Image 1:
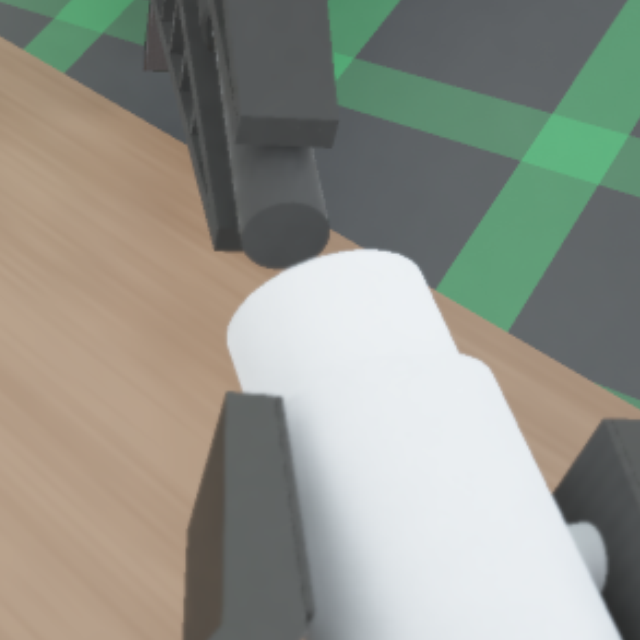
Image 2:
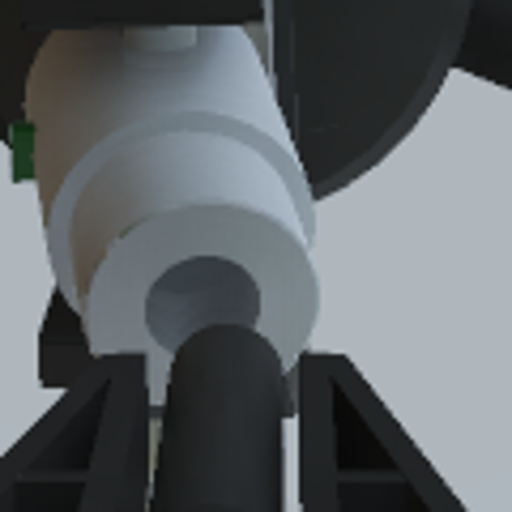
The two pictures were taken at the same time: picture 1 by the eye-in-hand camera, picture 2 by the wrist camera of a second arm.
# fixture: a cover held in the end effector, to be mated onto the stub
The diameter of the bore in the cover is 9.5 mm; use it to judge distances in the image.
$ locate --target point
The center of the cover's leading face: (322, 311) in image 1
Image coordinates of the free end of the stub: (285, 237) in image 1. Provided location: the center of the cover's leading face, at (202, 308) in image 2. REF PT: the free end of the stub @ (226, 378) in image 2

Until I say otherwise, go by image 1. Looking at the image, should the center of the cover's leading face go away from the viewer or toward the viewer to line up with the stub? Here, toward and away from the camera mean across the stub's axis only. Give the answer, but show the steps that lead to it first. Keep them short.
Image 1: leading end at (322, 311), stub at (285, 237)
Image 2: leading end at (202, 308), stub at (226, 378)
Let g be the gap along the axis, d the offset away from image 1's camera, and s the offset to the right in image 1
s ≈ 2.2 mm
In image 1 it looks 7.8 mm out along the axis: 0.66 g + 0.75 d - 0.01 s = 7.8
In image 2 it looks -2.3 mm across the axis (right is positive): -0.97 d + 0.25 s = -2.3
Solving: g = 8.5 mm, d = 2.9 mm
=> Toward
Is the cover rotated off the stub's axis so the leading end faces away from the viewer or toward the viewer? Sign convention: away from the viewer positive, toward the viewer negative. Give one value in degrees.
-14
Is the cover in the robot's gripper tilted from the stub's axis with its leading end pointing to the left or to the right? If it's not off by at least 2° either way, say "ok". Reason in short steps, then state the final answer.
Leading end at (322, 311)
30 mm back along its center line: (438, 601)
If it were straight, that would be at (375, 576)
The difference has a component of 60.2 px to the right
At about 12.91 px/mm, that's 60.2 / 12.91 = 4.7 mm
Its tail end leans asin(4.7 / 30) = 9° that way, so its leading end points to the left
=> Left
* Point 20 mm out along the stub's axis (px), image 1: (311, 383)
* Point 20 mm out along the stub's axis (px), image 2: (232, 304)
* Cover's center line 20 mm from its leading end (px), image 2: (171, 195)
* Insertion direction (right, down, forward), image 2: [0.00, 0.20, -0.98]
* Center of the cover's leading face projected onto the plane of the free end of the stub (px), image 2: (199, 339)
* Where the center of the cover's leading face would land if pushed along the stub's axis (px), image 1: (311, 254)
